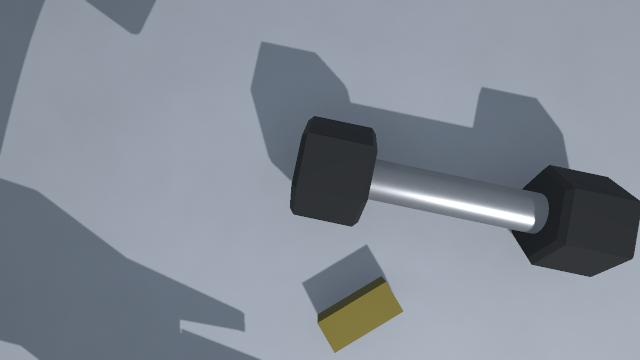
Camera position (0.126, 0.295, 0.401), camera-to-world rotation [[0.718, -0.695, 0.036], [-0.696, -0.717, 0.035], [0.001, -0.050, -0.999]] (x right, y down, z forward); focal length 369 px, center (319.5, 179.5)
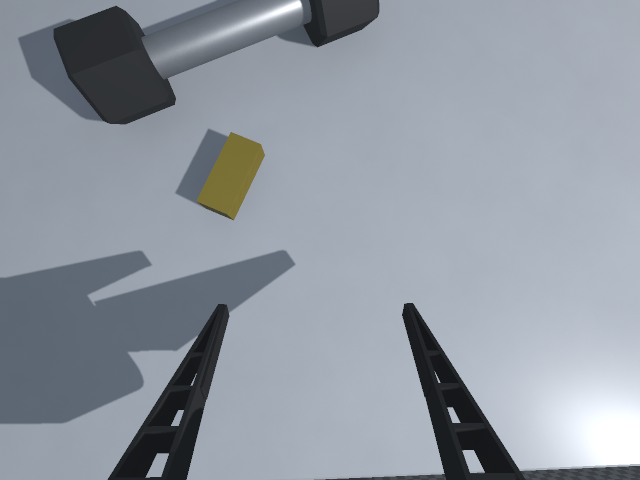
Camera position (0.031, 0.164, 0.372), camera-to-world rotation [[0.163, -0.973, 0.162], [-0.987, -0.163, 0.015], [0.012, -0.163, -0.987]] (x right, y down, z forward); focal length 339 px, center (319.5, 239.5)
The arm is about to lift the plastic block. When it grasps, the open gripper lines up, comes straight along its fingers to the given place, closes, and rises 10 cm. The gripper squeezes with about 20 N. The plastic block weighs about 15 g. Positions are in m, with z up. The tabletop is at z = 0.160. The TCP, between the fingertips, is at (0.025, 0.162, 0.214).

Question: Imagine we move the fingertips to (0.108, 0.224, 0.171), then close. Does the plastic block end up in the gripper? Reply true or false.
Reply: true

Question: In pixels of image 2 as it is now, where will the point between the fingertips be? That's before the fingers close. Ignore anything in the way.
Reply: (241, 156)

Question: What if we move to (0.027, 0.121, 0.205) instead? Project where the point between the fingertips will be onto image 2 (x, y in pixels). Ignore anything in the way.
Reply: (402, 318)

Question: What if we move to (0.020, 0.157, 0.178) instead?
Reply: (323, 317)

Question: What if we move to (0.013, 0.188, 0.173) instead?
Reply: (267, 319)

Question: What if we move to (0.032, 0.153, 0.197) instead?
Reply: (336, 295)
